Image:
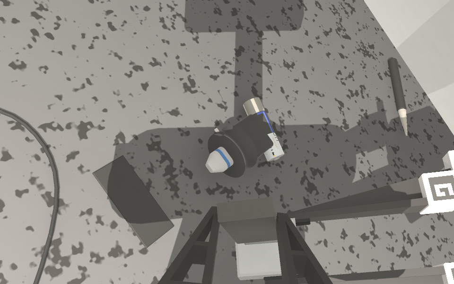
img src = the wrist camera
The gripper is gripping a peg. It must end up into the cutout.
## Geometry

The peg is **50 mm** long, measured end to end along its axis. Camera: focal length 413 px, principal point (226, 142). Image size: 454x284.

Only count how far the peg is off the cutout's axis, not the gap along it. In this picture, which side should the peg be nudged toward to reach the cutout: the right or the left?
It should be nudged toward the right.
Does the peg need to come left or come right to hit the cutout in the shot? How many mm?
Right, 3.6 mm
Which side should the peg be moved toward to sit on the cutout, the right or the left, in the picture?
right
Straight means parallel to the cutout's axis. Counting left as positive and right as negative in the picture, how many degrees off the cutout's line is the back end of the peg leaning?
5°
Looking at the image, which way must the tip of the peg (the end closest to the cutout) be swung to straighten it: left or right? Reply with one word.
left
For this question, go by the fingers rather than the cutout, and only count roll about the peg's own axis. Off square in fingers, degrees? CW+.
-10°
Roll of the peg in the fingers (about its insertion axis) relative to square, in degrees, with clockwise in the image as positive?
-10°
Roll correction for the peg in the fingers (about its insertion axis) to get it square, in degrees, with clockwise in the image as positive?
10°
